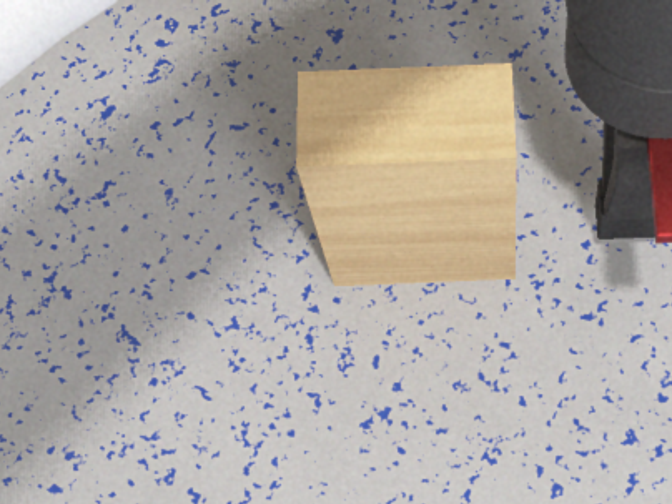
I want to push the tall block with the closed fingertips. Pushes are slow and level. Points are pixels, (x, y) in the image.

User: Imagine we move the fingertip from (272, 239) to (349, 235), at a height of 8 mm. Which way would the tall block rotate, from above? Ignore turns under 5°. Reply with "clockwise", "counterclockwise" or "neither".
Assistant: neither
